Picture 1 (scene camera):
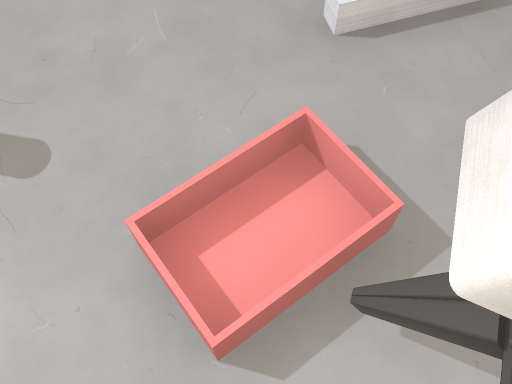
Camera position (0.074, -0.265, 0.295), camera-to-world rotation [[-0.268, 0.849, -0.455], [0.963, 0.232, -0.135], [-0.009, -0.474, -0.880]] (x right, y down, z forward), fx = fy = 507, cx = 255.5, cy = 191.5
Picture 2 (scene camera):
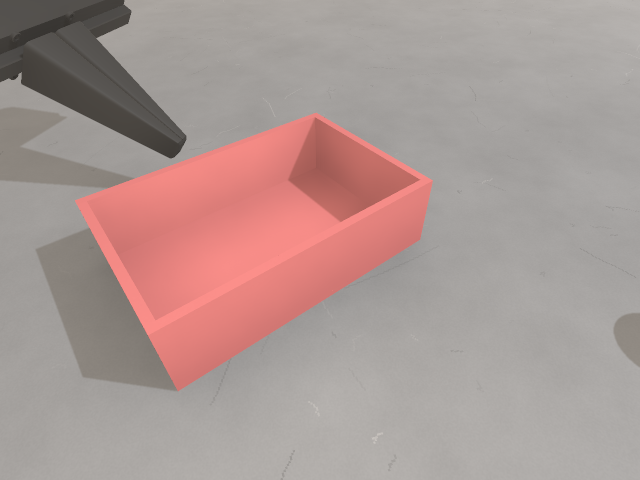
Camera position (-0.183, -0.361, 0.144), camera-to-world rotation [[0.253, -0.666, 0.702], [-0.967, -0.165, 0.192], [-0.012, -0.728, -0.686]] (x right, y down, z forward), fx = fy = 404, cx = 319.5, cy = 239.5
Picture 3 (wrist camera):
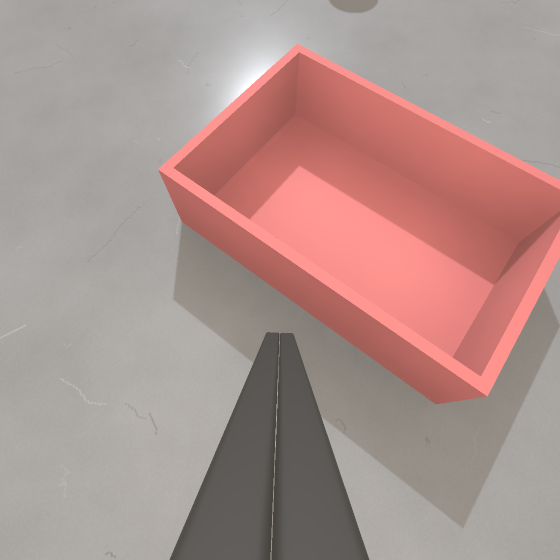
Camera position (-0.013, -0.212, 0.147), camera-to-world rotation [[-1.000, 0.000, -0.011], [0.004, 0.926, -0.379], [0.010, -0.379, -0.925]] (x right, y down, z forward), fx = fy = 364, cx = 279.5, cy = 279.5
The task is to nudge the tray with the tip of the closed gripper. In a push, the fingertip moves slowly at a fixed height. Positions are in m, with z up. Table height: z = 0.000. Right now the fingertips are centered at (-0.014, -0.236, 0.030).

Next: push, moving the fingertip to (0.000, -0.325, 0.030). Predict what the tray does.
It slides, and turns clockwise by about 25° (seen from above).

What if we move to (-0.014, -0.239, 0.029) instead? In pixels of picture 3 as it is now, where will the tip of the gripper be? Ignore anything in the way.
(279, 340)
